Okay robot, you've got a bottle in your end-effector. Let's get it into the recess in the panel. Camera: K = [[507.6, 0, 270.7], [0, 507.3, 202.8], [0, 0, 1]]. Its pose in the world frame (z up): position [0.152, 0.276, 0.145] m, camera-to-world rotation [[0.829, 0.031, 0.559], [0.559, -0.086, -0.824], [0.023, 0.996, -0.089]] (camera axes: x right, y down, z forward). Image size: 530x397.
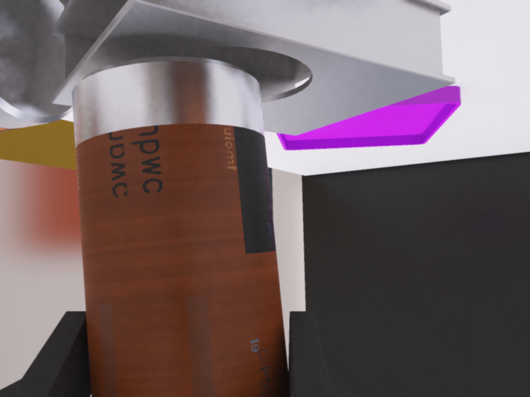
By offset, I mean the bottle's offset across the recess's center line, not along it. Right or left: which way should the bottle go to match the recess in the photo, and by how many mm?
Right, 17.1 mm

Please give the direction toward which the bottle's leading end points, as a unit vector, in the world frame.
[-0.06, -0.04, -1.00]

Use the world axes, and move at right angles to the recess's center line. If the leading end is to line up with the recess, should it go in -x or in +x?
+x

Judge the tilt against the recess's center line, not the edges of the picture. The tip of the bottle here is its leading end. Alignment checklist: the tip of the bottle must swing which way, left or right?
right

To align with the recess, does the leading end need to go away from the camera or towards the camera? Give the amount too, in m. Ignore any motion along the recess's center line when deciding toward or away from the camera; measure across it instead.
0.0076 m away

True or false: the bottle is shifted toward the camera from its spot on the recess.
True

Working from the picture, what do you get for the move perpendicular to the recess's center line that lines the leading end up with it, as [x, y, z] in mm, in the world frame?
[18.7, 0.6, 0.0]

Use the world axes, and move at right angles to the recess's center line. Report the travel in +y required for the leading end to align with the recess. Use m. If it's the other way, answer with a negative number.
0.0006

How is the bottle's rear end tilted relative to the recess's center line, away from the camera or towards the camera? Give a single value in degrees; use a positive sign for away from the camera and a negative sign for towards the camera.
-1

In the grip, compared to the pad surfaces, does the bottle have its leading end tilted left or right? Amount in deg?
6 degrees left

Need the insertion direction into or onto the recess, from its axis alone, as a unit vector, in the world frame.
[0.00, 0.00, -1.00]

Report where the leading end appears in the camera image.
(168, 89)

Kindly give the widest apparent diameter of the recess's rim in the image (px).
178

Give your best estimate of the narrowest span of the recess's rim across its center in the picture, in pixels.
59

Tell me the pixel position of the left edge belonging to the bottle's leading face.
(81, 93)

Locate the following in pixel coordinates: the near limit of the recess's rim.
(230, 46)

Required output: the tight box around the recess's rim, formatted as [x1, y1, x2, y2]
[135, 46, 312, 105]

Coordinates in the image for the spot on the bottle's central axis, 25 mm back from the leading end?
(175, 172)

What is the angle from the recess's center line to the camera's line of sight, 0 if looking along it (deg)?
71

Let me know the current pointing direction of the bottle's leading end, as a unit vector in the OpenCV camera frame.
[-0.10, -0.99, 0.09]

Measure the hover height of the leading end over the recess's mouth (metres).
0.0055

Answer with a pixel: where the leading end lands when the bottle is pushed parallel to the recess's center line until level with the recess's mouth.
(168, 71)

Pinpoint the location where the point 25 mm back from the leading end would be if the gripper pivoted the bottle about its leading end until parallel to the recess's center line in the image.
(169, 173)

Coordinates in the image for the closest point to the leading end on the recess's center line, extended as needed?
(225, 97)
